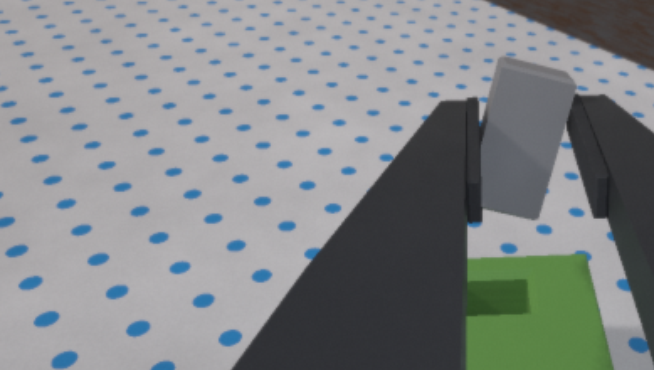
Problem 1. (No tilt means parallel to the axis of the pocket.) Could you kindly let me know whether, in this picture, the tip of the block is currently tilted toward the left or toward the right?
The tip is tilted toward the left.
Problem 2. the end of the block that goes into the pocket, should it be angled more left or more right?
right
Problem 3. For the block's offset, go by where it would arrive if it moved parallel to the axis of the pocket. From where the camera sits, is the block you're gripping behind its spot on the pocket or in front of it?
In front
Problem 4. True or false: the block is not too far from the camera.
True
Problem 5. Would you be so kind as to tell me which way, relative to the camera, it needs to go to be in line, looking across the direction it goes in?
Away from the camera
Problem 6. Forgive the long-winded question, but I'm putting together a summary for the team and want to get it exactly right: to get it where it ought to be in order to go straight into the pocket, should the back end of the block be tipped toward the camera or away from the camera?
Toward
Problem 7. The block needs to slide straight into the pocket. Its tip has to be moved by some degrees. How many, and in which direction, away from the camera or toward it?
13 degrees, away from the camera.
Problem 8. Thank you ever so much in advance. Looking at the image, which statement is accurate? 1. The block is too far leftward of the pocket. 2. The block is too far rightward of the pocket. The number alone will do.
2
